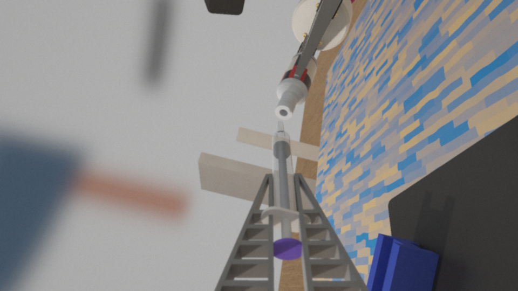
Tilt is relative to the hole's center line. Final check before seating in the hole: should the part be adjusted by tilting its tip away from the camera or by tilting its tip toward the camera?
It should be adjusted by tilting its tip 14.7° toward the camera.

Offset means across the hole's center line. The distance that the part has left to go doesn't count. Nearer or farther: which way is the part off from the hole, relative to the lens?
Farther

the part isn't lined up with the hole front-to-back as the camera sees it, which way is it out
back, away from the camera

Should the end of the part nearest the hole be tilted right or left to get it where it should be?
right

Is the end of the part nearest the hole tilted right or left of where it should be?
left
